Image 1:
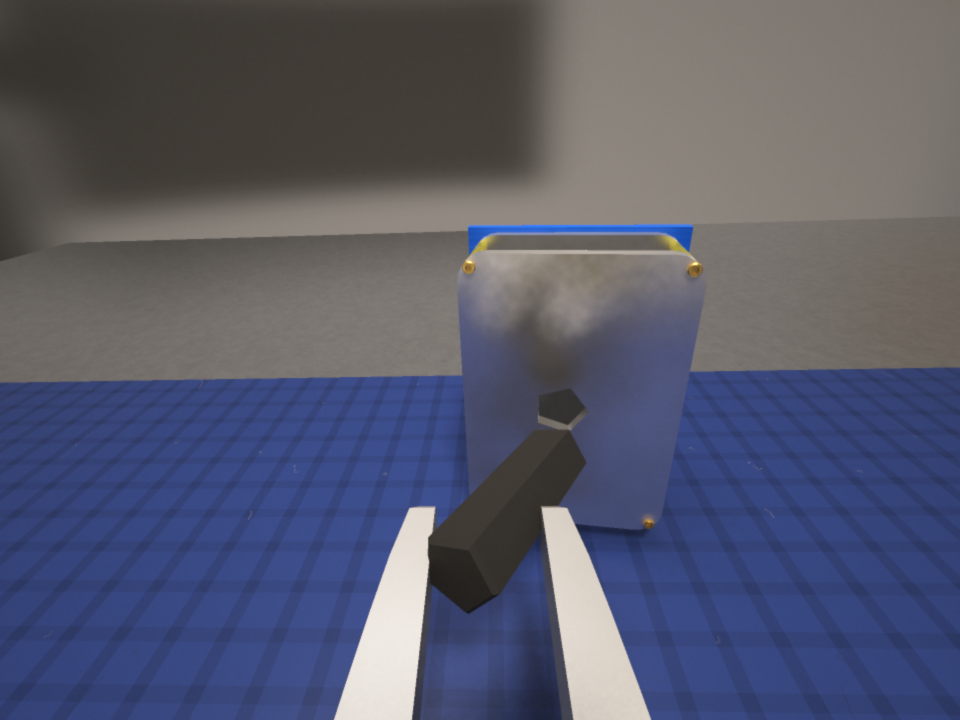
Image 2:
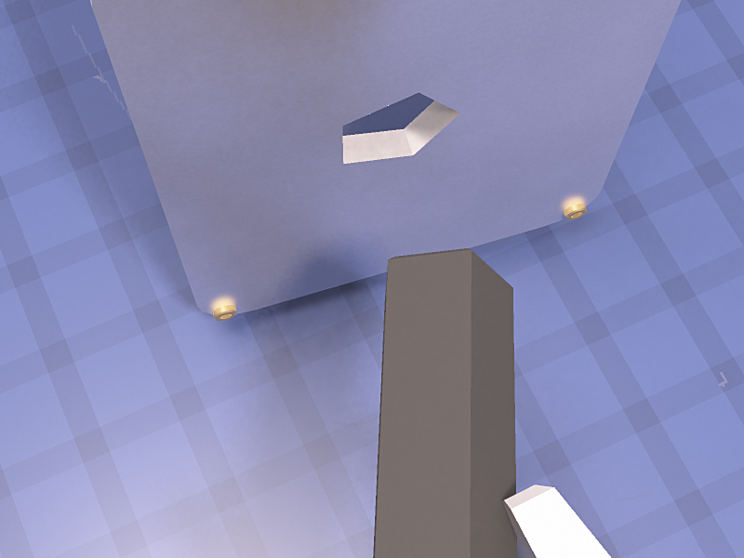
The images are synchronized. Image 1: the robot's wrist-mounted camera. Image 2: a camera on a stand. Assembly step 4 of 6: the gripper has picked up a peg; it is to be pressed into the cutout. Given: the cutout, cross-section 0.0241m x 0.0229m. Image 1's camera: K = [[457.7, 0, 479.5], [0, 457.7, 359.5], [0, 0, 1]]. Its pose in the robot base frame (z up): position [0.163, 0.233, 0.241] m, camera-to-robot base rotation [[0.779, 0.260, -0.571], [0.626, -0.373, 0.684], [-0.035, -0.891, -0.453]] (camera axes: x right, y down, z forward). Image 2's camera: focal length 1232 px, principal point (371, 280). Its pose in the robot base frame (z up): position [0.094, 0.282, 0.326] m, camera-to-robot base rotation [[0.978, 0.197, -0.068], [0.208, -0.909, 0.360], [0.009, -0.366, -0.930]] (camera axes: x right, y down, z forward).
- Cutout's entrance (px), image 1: (560, 410)
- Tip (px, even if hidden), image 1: (557, 451)
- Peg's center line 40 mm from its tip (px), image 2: (439, 492)

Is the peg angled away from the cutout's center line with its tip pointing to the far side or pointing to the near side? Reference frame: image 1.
Far side

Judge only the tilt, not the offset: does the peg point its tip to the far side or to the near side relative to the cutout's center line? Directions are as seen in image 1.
Far side
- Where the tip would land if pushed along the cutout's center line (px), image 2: (390, 131)
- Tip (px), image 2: (443, 278)
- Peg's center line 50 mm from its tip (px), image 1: (500, 521)

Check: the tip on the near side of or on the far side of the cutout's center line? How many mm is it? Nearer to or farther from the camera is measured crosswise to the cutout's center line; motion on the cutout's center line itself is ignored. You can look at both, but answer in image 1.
Near side, 0.2 mm

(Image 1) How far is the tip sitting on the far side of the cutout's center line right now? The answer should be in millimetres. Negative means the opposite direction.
-0.2

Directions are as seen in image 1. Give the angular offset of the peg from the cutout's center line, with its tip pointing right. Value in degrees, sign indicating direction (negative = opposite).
20

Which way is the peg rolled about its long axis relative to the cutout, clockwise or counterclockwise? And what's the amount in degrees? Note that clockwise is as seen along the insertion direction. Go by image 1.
Clockwise, 2°

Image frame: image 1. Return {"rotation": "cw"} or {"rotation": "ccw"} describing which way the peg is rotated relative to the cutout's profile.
{"rotation": "cw"}
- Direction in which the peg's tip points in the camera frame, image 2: [0.05, -0.86, 0.51]
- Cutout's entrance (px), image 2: (395, 130)
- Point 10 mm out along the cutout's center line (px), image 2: (412, 177)
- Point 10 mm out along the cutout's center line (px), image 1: (560, 423)
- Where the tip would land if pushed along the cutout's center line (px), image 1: (558, 410)
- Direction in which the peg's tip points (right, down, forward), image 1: [0.49, -0.27, 0.83]
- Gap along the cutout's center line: 30.5 mm
